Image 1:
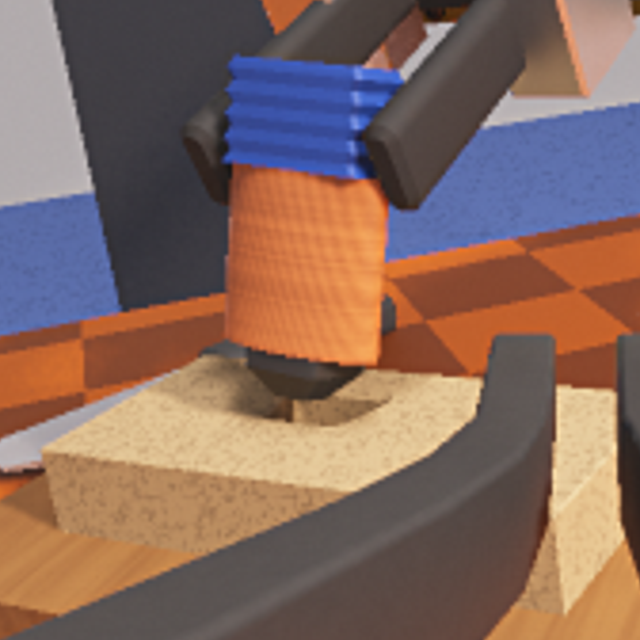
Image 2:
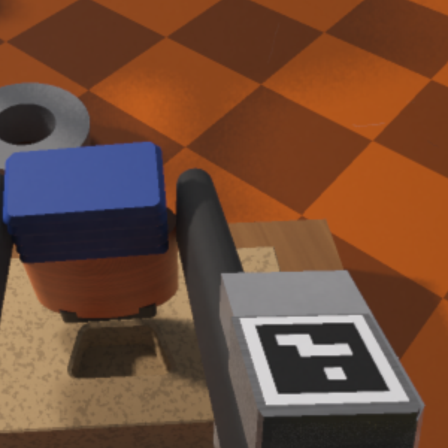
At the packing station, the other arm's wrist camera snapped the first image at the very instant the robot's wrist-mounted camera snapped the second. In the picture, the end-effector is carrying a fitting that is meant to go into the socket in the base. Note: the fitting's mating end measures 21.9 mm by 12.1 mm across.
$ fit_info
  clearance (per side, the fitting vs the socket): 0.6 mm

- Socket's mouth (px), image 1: (319, 406)
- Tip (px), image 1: (296, 396)
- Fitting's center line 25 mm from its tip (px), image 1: (304, 259)
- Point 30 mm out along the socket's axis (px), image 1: (293, 254)
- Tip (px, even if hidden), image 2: (110, 303)
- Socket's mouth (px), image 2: (120, 348)
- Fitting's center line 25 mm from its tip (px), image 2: (100, 260)
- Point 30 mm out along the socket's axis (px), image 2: (120, 268)
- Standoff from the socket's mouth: 6 mm
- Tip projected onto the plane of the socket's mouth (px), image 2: (110, 318)
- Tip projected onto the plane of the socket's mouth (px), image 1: (301, 425)

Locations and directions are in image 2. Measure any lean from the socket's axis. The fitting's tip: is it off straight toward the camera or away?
Away, by 14°.

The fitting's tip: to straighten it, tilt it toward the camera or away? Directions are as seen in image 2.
Toward, by 14°.

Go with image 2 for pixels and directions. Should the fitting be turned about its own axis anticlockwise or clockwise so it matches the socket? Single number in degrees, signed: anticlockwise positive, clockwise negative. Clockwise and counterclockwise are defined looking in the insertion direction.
1

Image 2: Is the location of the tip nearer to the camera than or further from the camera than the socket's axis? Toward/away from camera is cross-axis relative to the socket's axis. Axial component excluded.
Further

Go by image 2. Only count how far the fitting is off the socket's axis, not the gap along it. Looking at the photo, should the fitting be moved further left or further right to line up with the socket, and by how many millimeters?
Further right, 2 mm

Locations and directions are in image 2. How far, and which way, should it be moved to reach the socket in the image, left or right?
2 mm right

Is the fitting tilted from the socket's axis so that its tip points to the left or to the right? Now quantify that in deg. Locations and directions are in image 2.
5 degrees right

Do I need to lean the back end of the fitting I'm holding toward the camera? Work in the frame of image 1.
Yes.

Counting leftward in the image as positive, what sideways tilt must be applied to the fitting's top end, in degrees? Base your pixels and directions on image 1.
13°

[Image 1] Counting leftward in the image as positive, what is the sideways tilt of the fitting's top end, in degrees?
-13°
